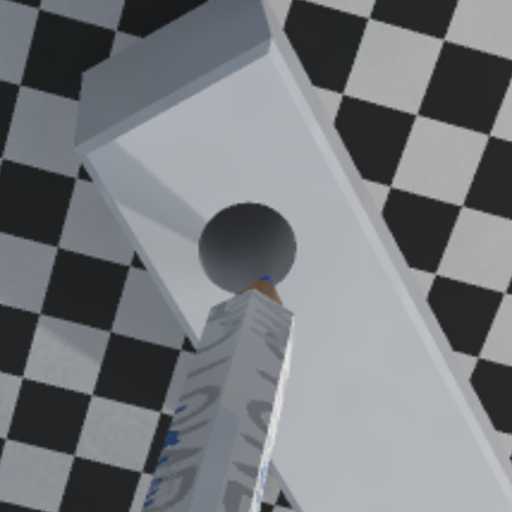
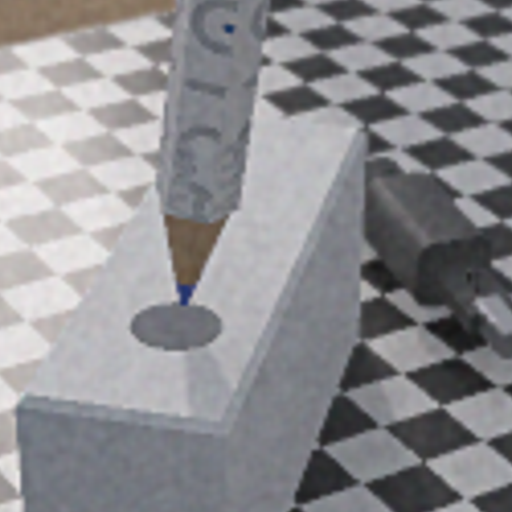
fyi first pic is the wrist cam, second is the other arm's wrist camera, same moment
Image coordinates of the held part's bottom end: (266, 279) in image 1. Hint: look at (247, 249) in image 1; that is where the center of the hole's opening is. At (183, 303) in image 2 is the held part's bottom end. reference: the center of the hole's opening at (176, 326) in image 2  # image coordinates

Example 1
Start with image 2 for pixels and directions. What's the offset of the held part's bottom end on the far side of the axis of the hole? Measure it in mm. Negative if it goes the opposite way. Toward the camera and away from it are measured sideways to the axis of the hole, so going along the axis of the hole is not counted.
4.0
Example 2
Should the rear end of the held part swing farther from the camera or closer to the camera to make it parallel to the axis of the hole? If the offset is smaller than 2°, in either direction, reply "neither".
Farther
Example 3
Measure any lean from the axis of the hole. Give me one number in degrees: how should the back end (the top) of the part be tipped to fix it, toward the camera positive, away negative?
-7°
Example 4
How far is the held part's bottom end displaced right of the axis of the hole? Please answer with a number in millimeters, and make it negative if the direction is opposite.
0.9
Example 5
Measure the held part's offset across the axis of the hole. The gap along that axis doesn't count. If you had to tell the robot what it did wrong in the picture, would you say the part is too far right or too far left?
I'd say it's too far right.
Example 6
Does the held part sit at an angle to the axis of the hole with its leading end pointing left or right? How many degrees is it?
Left, 7°
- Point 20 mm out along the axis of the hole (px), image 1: (258, 319)
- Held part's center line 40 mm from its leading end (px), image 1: (221, 440)
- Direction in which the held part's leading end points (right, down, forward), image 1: [0.17, -0.46, 0.87]
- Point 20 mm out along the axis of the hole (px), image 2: (173, 172)
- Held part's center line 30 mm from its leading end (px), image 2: (211, 85)
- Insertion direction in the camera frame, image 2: [-0.02, 0.80, 0.60]
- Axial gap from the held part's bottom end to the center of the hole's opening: 0.7 mm
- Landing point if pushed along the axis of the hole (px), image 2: (183, 309)
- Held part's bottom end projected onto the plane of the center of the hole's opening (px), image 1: (265, 277)
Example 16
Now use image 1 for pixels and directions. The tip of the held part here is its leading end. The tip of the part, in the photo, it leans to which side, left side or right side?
right
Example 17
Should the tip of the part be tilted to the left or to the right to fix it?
The tip should be tilted to the left.
